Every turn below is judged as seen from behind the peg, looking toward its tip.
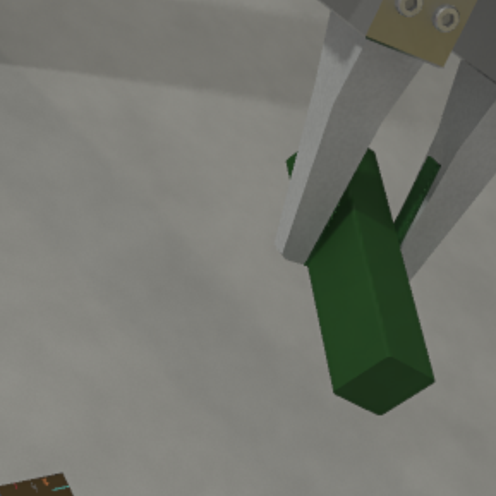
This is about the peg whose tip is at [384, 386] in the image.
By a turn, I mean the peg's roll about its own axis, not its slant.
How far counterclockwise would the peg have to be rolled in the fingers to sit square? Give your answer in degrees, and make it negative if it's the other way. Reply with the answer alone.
-14.5
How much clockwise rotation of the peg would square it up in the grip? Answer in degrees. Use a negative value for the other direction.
14.5
